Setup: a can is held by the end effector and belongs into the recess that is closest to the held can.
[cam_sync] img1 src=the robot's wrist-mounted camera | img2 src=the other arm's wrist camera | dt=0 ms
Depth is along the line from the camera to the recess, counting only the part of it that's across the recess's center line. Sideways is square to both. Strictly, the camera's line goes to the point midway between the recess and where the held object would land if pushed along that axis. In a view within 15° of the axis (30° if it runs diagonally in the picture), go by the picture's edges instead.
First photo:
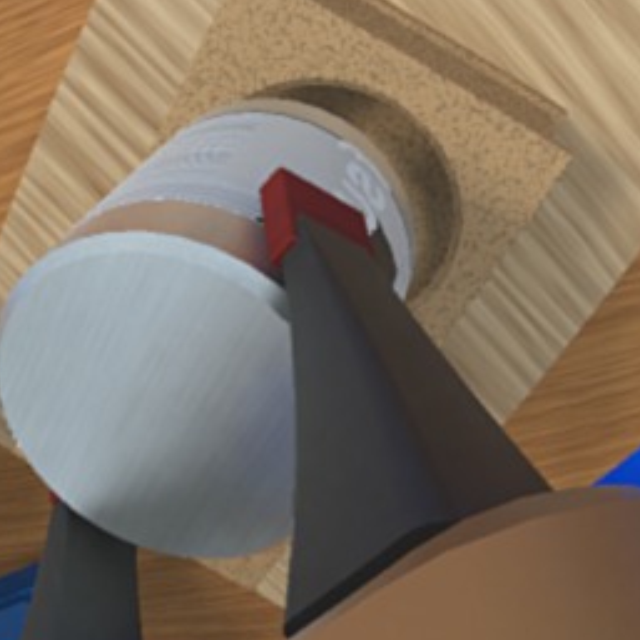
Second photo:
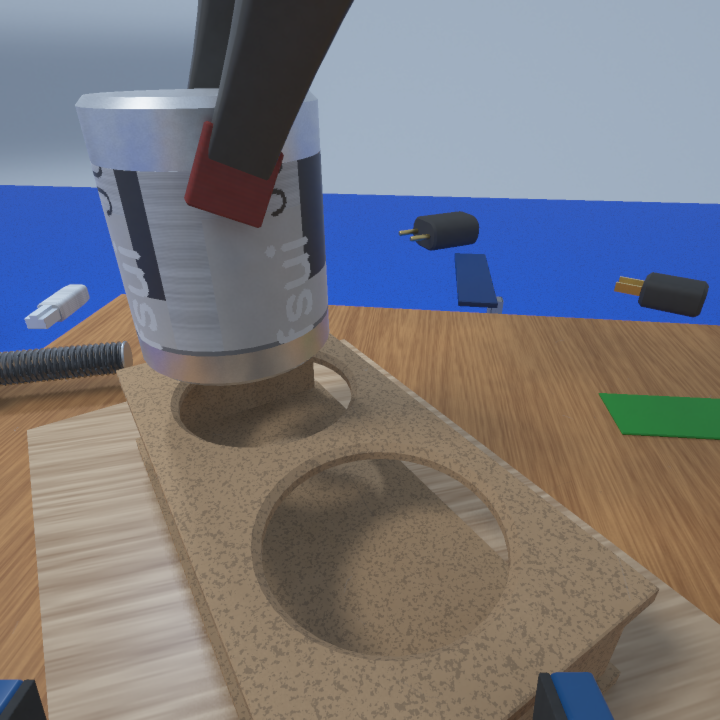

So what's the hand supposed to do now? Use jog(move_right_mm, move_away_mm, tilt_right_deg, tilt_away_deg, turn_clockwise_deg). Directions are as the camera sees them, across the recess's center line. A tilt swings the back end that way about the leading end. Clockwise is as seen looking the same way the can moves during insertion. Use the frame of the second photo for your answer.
jog(6.6, 1.1, 1, 1, 0)
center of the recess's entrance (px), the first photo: (323, 213)
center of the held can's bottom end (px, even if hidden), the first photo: (278, 231)
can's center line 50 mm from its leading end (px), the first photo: (200, 354)
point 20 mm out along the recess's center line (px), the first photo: (304, 251)
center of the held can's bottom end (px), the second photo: (239, 339)
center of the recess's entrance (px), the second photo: (266, 388)
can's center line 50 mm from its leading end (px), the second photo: (213, 172)
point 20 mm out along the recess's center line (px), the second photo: (260, 335)
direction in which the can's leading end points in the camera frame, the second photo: [0.01, 0.86, 0.51]
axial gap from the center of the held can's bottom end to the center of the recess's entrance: 20.1 mm
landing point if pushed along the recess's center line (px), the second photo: (246, 392)
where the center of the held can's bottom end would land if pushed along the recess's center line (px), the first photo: (299, 195)
